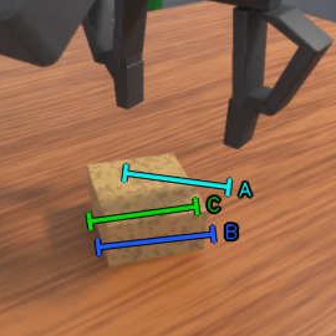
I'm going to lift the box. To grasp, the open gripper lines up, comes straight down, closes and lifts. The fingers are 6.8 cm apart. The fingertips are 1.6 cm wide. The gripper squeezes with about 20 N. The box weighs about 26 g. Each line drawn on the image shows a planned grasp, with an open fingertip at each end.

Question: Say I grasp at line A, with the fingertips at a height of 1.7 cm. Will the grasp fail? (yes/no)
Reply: yes
